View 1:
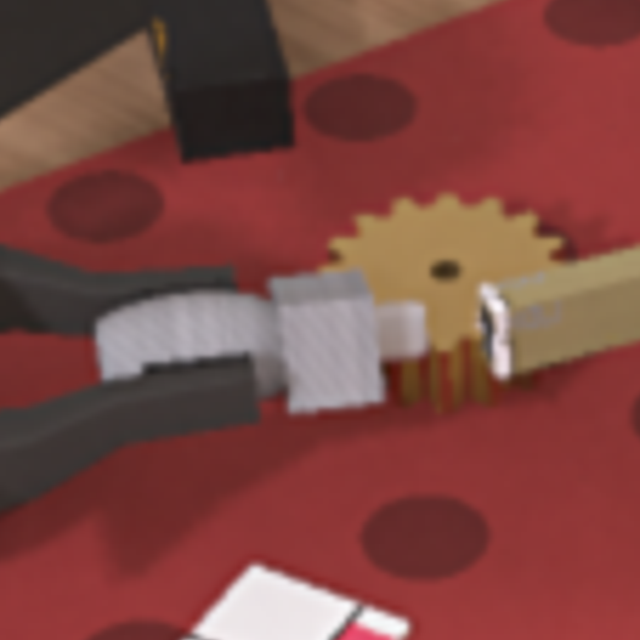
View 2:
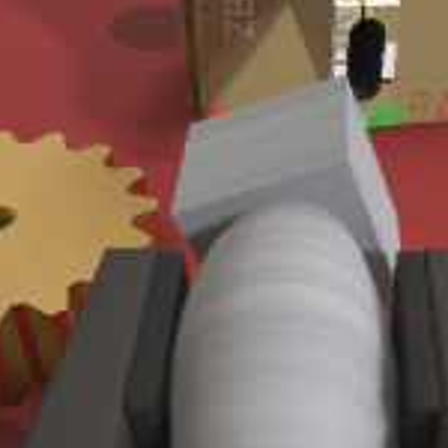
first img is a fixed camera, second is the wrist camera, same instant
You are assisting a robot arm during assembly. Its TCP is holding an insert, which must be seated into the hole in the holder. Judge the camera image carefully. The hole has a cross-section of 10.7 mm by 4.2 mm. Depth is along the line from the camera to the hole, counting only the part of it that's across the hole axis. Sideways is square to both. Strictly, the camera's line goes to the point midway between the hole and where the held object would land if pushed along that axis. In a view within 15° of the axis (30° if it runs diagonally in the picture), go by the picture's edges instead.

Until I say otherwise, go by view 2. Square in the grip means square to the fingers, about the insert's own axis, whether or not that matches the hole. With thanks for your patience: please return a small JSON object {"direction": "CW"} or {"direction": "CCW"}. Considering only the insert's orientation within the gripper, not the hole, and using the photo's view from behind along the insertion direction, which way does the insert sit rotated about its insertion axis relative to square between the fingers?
{"direction": "CCW"}
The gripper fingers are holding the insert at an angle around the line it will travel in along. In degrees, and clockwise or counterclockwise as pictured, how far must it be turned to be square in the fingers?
19.5 degrees, clockwise
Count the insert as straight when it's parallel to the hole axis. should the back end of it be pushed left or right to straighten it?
right
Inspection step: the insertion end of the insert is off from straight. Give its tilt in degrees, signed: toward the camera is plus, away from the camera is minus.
-5.0°
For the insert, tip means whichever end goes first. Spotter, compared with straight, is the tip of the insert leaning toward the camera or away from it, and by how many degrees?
Away from the camera, 5.0°
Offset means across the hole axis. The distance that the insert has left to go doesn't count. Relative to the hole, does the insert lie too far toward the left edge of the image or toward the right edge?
It lies too far toward the left edge.
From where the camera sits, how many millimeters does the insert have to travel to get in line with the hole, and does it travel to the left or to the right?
10.3 mm, to the right
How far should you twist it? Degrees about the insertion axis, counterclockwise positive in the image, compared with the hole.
-22.0
